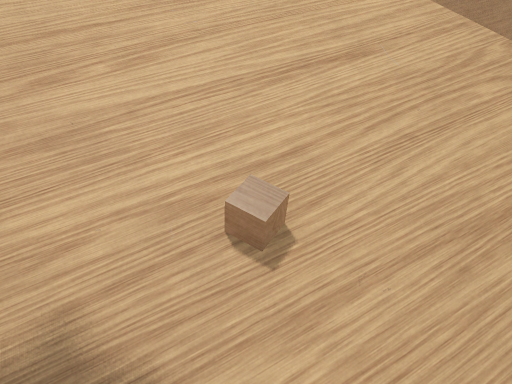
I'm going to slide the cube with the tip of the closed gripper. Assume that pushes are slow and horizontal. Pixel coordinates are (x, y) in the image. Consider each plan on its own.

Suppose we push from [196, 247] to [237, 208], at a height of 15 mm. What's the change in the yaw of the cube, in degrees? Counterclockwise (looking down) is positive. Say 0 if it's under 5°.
-27

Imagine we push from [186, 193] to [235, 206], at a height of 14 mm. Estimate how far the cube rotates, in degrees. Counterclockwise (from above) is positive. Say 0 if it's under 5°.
21

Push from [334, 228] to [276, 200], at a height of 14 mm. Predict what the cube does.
It slides, and turns counterclockwise by about 50° (seen from above).
